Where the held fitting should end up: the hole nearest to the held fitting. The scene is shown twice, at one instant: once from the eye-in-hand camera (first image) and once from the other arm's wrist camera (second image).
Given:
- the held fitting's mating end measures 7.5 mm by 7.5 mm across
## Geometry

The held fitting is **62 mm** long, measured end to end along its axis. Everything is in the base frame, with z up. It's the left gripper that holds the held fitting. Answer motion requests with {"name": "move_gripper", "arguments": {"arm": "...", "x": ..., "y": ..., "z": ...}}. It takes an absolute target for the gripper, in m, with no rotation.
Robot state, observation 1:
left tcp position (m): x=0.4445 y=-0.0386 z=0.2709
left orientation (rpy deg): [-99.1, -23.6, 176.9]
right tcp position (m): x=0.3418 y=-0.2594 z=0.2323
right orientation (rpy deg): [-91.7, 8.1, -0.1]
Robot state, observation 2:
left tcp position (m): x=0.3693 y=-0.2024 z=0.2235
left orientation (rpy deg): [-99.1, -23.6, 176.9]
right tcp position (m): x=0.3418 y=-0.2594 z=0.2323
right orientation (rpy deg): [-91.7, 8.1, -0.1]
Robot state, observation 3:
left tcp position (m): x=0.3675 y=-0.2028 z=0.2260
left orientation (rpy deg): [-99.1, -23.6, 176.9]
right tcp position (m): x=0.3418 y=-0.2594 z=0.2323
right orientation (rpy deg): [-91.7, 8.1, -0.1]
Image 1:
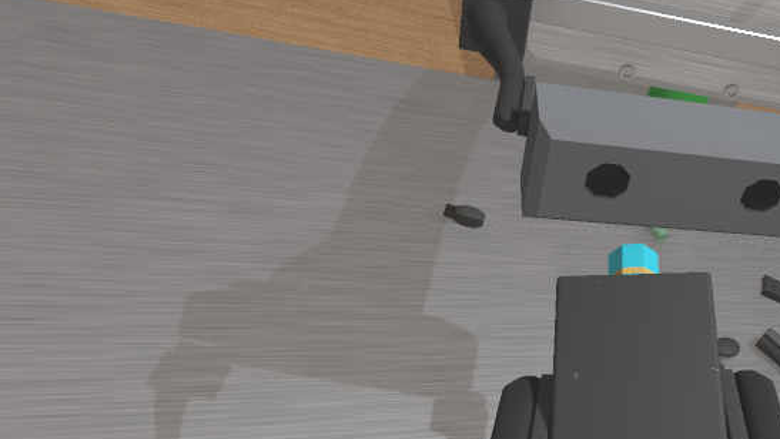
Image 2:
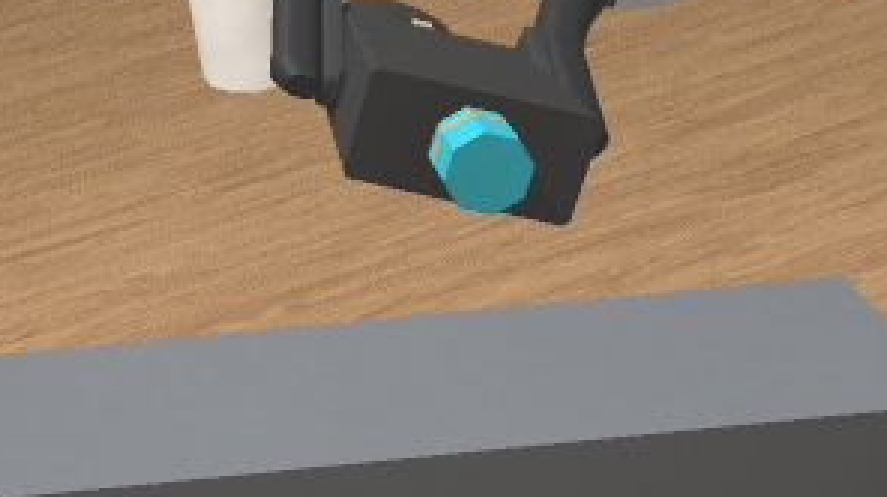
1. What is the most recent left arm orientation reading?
[-99.1, -23.6, 176.9]
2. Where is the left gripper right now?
x=0.3675 y=-0.2028 z=0.2260
